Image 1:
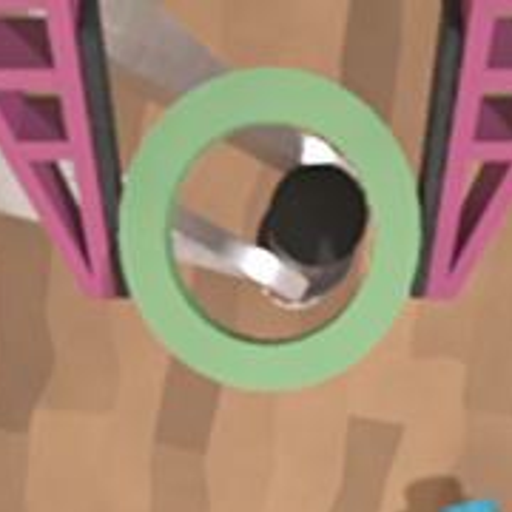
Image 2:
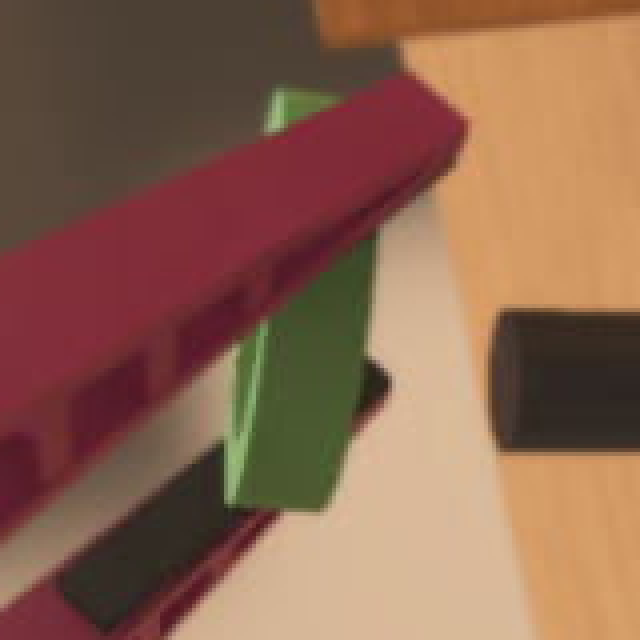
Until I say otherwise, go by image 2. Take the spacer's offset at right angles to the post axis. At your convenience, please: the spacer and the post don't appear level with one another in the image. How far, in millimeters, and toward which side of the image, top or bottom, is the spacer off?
Toward the top, 5.6 mm
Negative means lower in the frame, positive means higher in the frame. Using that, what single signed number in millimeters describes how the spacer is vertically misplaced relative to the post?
+5.6 mm
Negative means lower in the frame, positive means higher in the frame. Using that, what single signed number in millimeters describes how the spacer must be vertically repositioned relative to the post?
-5.6 mm
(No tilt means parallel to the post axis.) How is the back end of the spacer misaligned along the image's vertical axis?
Tilted up
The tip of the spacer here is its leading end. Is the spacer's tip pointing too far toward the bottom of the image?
Yes
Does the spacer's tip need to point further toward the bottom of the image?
No
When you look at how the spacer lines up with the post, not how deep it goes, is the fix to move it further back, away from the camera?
Yes
